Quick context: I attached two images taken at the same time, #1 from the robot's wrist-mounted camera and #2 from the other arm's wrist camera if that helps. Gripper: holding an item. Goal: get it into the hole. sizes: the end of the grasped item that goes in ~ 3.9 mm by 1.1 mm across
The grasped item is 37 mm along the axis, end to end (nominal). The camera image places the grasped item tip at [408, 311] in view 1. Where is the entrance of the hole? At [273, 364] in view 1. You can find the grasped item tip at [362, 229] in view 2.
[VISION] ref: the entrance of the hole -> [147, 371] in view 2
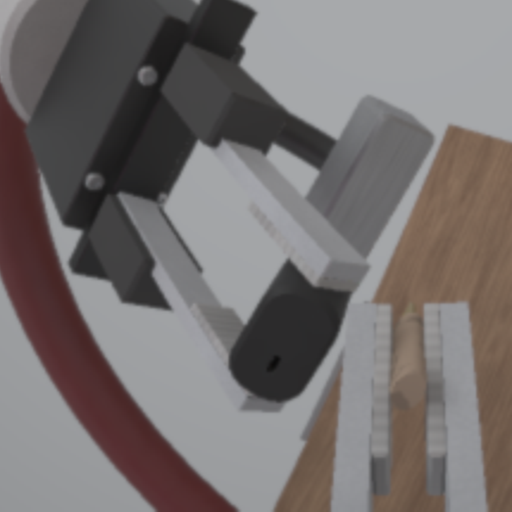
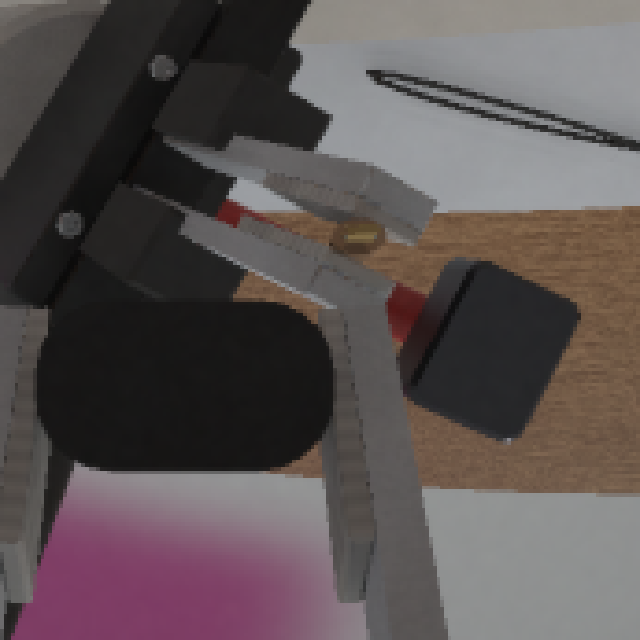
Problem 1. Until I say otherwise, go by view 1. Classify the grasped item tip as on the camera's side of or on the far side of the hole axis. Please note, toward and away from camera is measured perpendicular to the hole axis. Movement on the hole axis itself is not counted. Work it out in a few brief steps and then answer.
Tip at [408, 311], hole at [273, 364]
Gap along the axis ≈ 1.7 mm
Pushed straight in, it lands at [408, 308]
Its miss has a component of 93.0 px towards the camera
Scale that way ≈ 4.8 px/mm
Offset = 93.0 / 4.8 = 19.4 mm
Final answer: camera's side
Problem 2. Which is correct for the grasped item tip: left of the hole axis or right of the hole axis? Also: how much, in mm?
right, 20.0 mm
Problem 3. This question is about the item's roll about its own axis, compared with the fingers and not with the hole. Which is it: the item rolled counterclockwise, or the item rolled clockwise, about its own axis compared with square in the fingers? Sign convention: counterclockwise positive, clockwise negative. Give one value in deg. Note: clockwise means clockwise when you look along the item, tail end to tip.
-29
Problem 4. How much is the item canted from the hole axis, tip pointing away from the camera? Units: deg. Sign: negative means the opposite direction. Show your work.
If it were straight, the item would be seen about 22° from end-on
It's seen about 17° from end-on
Its tail end leans 22 - 17 = 5° towards the camera, so its tip points away from the camera
Final answer: +5
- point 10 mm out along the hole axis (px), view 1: [261, 388]
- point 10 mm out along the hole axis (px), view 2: [150, 367]
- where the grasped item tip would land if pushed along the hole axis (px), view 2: [365, 228]
